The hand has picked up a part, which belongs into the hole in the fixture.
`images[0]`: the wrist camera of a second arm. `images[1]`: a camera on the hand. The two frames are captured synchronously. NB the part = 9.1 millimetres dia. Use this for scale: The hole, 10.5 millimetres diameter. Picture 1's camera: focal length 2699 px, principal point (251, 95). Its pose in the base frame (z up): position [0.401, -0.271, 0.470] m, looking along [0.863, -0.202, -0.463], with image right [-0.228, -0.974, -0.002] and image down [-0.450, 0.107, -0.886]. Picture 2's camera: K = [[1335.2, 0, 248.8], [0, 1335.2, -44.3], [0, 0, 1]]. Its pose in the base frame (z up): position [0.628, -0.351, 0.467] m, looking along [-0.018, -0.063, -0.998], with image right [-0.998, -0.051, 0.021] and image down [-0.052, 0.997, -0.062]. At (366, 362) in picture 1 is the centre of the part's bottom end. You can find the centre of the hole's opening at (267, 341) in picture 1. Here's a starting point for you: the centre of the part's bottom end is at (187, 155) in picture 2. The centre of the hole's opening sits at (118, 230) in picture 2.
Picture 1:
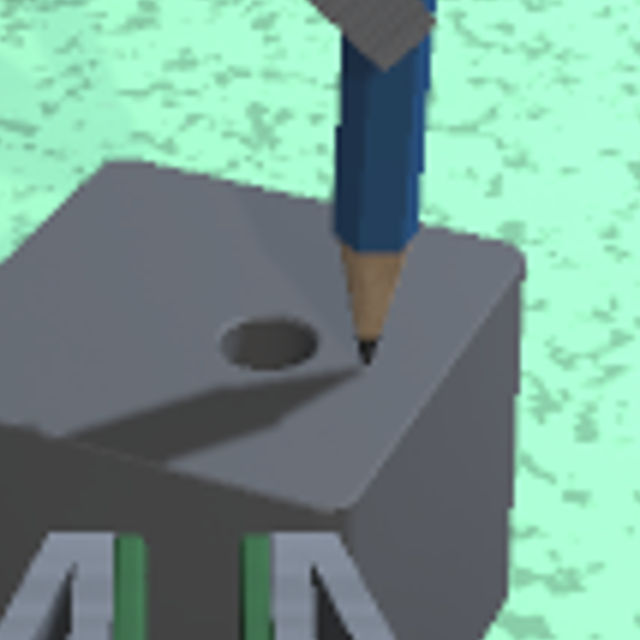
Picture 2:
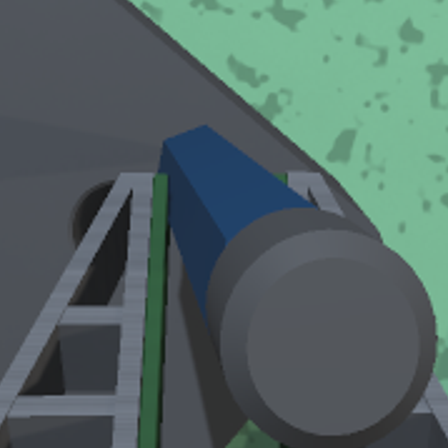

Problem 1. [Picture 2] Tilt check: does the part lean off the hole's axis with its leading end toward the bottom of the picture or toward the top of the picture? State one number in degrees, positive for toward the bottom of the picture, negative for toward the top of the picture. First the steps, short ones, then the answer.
Leading end at (187, 155)
50 mm back along its center line: (226, 206)
If it were straight, that would be at (171, 212)
The difference has a component of 5.5 px toward the top of the picture
At about 13.16 px/mm, that's 5.5 / 13.16 = 0.4 mm
Its rear end leans asin(0.4 / 50) = 0° that way
Answer: 0
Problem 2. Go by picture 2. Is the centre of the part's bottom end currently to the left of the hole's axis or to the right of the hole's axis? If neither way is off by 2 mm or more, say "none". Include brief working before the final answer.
Leading end at (187, 155), hole at (118, 230)
Gap along the axis ≈ 0.7 mm
Pushed straight in, it lands at (187, 155)
Its miss has a component of 69.5 px to the right
Scale that way ≈ 8.76 px/mm
Offset = 69.5 / 8.76 = 7.9 mm
Answer: Right
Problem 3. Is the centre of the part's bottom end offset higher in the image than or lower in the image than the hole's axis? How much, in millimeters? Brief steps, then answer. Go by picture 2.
Leading end at (187, 155), hole at (118, 230)
Gap along the axis ≈ 0.7 mm
Pushed straight in, it lands at (187, 155)
Its miss has a component of 75.2 px toward the top of the picture
Scale that way ≈ 8.83 px/mm
Offset = 75.2 / 8.83 = 8.5 mm
Answer: Higher, 8.5 mm
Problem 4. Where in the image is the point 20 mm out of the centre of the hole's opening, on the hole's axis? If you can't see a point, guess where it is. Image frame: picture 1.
(267, 178)
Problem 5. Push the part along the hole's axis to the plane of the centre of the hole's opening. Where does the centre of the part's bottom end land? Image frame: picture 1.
(366, 368)
